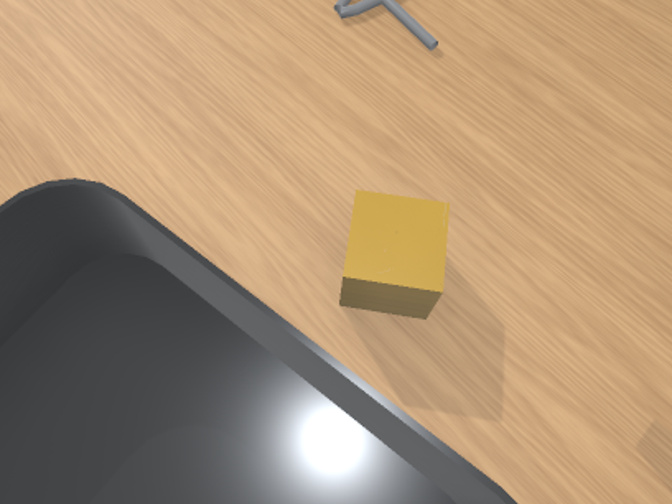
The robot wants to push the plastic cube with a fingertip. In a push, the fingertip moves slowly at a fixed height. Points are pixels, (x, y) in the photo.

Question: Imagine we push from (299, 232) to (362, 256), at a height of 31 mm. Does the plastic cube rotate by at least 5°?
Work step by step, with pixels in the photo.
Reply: In the photo, it goes mostly right.
The center of mass is at (391, 256). Projected to the push's height, it's at (395, 245).
The push's line passes below the center of mass.
Pushing right, below the center of mass, turns it counterclockwise.
Answer: Yes.
